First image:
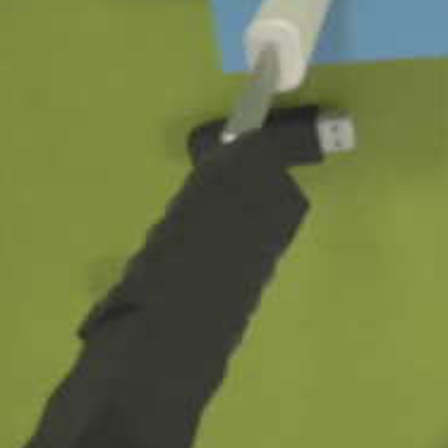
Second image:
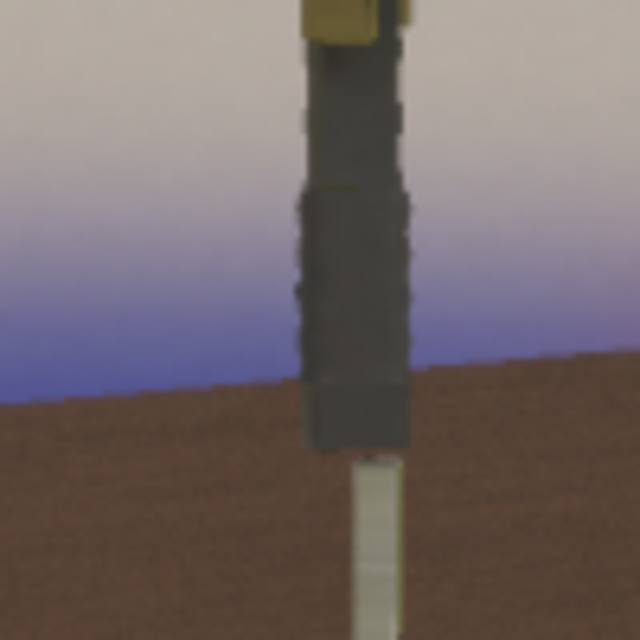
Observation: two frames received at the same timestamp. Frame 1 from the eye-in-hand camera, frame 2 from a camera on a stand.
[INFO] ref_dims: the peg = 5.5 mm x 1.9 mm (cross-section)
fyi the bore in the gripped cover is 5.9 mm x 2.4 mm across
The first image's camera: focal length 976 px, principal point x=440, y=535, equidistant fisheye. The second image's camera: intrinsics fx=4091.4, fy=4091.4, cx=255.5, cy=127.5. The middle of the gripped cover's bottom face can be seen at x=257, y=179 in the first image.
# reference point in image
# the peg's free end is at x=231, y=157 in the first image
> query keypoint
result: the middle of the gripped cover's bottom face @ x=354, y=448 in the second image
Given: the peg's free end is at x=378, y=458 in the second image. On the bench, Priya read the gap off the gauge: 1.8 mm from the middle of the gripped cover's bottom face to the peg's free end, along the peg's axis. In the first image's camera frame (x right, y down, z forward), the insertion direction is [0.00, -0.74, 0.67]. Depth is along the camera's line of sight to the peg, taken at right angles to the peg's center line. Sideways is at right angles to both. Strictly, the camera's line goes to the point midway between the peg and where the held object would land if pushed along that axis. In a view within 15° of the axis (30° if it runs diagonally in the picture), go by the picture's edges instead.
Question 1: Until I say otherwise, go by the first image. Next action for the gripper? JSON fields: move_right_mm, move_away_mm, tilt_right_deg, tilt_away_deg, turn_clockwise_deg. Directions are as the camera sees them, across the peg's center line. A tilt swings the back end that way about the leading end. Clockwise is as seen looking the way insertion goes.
{"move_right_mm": -3.9, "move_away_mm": -0.8, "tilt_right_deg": 7, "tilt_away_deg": -7, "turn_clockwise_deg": 26}
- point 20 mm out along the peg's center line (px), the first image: x=198, y=240
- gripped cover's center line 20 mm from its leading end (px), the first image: x=200, y=276
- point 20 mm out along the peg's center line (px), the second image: x=380, y=303
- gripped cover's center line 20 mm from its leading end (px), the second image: x=354, y=291
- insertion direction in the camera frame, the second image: [-0.01, 0.99, 0.12]
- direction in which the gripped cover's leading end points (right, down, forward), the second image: [0.00, 1.00, -0.06]
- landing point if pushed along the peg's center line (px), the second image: x=354, y=462
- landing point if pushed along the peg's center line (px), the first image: x=259, y=172
